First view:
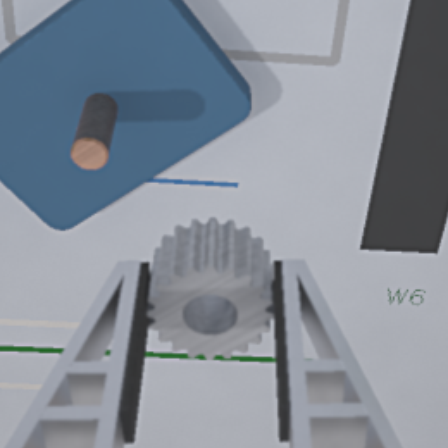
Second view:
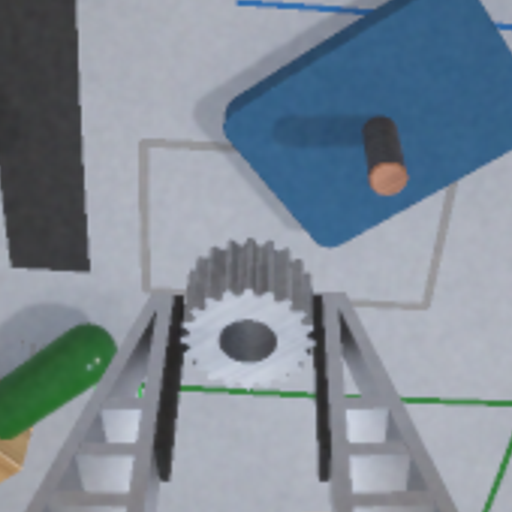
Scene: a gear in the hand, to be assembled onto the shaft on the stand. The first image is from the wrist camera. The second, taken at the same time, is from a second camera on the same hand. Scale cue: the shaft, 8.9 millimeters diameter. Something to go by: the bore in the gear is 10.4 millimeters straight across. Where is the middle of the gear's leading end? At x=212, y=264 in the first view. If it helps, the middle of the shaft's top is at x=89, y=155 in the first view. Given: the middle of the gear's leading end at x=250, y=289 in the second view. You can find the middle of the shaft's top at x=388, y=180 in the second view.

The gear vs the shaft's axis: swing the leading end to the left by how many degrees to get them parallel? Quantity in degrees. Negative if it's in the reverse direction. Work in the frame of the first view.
0
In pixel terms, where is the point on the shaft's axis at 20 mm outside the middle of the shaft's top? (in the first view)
x=76, y=204
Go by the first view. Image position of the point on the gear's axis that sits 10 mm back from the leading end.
x=210, y=298
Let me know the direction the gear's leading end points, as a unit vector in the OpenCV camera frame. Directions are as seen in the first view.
[-0.01, -0.61, 0.79]
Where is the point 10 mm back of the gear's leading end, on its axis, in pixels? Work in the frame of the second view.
x=248, y=323
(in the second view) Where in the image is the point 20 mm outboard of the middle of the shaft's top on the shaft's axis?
x=397, y=230
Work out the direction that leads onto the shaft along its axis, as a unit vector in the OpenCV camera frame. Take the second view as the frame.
[0.00, -0.61, 0.79]
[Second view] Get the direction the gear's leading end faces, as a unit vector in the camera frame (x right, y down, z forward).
[-0.01, -0.61, 0.79]
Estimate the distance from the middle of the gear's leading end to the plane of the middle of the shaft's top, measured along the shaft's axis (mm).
40.1 mm
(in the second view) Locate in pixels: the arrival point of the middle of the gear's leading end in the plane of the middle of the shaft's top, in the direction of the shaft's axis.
x=256, y=176
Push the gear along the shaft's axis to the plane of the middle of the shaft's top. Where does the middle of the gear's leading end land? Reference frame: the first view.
x=215, y=157
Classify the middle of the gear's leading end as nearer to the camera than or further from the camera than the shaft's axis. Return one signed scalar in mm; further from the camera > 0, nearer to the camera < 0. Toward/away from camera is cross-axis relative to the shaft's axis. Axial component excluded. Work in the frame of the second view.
-3.0
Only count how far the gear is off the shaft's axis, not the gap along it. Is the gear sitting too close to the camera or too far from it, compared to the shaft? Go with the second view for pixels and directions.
Too close
